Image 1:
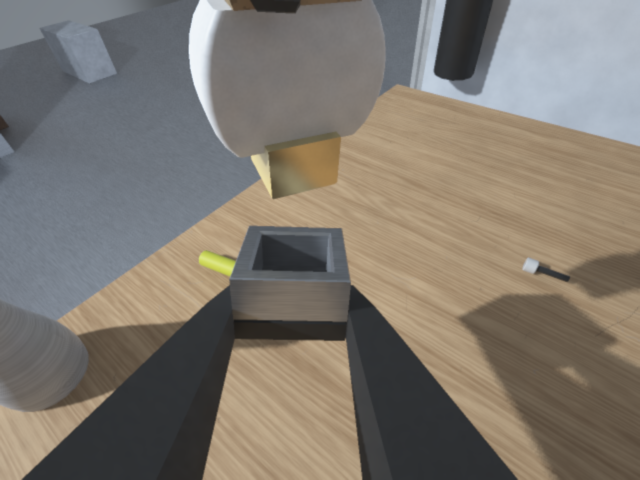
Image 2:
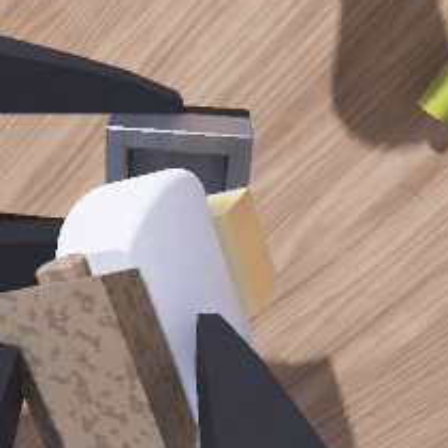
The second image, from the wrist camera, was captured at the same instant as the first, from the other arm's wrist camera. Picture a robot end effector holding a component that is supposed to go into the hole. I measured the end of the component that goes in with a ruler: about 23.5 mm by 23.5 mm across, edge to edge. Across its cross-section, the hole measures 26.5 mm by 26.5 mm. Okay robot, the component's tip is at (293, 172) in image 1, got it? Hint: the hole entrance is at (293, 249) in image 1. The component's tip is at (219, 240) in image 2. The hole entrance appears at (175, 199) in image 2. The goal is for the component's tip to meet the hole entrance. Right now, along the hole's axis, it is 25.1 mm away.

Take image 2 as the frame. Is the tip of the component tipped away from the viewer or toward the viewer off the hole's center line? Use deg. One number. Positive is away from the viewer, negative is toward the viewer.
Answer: 1
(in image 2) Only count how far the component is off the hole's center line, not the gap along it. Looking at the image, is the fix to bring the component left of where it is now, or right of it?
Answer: The fix is to bring it left.
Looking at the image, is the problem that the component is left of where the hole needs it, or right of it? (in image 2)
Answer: It's right of it.
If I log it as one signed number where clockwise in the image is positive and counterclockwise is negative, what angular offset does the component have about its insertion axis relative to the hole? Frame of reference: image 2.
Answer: -23°
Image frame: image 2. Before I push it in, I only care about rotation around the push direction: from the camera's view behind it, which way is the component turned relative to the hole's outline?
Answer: Counterclockwise
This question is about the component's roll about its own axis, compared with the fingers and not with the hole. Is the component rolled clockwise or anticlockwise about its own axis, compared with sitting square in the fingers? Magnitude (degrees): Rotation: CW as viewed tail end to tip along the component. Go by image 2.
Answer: Anticlockwise, 23°
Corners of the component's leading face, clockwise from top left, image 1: (253, 162), (310, 150), (334, 184), (273, 199)
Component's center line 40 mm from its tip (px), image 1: (290, 52)
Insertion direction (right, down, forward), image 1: [-0.04, 0.88, 0.48]
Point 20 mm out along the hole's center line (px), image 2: (172, 231)
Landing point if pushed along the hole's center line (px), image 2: (217, 200)
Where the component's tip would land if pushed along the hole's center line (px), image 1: (292, 235)
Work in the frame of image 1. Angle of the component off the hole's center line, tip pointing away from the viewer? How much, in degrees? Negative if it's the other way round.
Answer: 19
